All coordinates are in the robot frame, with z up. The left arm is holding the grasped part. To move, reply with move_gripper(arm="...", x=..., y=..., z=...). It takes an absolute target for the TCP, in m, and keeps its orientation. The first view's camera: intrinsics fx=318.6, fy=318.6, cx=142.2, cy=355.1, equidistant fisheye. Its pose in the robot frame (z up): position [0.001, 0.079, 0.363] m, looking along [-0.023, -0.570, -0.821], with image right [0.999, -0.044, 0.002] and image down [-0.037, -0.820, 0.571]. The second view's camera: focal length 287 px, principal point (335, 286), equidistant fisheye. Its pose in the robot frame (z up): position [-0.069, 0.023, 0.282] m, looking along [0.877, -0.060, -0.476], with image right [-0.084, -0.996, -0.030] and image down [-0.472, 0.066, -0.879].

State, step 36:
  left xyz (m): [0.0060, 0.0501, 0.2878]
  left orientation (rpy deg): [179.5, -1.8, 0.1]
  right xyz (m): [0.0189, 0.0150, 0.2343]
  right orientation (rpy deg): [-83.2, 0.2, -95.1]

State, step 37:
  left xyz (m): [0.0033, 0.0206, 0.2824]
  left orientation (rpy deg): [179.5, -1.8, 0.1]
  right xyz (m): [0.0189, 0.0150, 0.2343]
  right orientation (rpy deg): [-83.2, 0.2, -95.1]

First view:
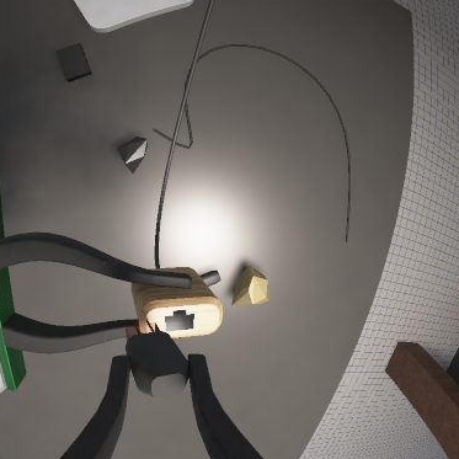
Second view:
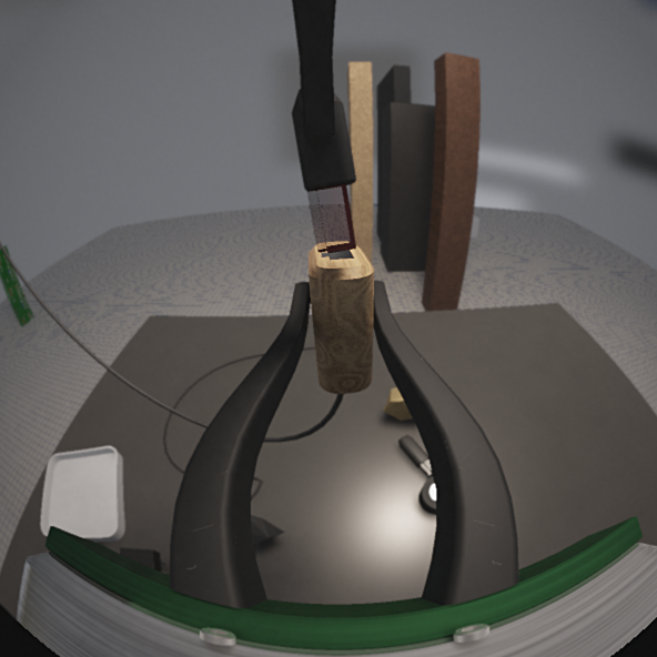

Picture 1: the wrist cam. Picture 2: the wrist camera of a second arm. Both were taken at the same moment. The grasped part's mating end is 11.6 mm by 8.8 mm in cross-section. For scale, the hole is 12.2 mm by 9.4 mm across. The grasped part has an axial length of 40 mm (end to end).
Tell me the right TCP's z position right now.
0.2343 m

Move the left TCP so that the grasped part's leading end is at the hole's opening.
move_gripper(arm="left", x=0.0194, y=0.0192, z=0.2742)

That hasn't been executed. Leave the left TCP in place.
move_gripper(arm="left", x=0.0033, y=0.0206, z=0.2824)

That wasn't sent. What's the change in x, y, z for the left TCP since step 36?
[-0.0027, -0.0295, -0.0054]
